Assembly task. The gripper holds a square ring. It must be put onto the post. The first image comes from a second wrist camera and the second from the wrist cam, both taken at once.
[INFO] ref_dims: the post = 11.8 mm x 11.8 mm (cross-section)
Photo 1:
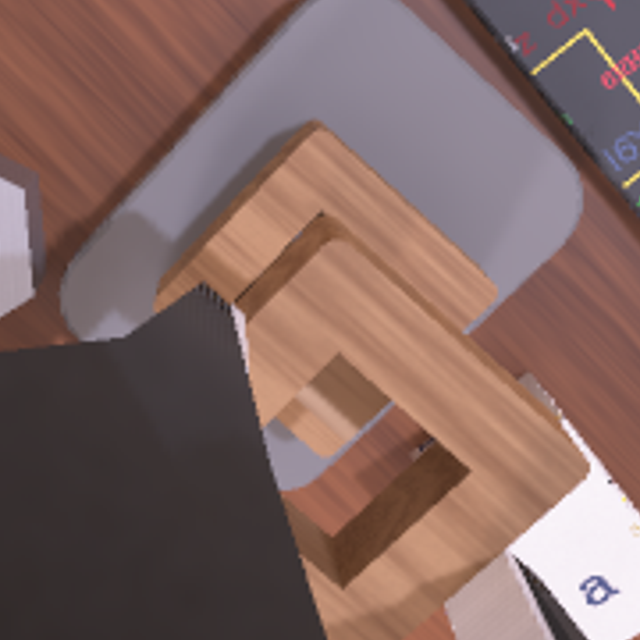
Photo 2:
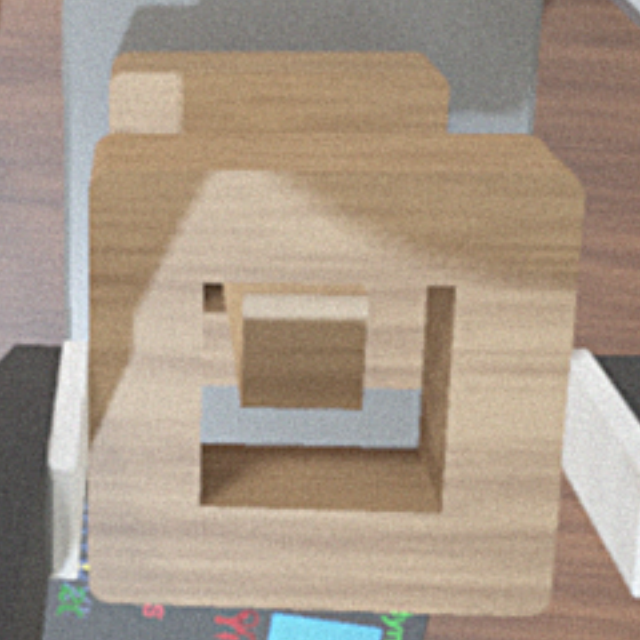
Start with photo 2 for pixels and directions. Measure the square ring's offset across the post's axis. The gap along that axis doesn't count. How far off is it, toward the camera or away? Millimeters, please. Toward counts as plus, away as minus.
+4.2 mm
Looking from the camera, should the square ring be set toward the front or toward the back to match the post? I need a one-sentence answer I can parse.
It should be set toward the back.
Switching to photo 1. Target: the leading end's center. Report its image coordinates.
(329, 430)
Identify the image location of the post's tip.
(345, 382)
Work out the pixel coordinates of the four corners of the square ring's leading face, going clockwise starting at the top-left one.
(325, 207), (565, 423), (333, 632), (104, 437)
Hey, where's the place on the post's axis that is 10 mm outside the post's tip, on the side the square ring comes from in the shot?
(353, 410)
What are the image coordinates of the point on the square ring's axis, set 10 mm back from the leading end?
(337, 462)
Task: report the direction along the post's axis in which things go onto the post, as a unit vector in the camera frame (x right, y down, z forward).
[0.11, -0.28, 0.95]
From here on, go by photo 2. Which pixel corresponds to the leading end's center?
(309, 342)
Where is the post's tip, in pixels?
(303, 352)
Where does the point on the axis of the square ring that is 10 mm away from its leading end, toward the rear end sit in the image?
(320, 383)
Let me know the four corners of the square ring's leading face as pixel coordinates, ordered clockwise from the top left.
(93, 131), (547, 133), (515, 543), (93, 530)
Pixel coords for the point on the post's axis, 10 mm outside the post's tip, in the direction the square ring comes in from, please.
(313, 391)
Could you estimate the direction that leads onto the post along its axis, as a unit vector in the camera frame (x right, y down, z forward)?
[0.10, -0.28, 0.96]
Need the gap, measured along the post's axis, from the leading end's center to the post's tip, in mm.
8.4 mm
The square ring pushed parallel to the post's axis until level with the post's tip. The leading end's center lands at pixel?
(301, 311)
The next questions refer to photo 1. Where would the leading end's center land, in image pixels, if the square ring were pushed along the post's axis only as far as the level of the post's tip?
(324, 407)
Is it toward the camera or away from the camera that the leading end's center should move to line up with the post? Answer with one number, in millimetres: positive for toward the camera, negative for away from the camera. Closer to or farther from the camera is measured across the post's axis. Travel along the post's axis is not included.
2.6
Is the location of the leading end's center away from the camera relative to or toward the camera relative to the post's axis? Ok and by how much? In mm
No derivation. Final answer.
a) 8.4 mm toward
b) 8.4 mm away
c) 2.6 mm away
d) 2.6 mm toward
c
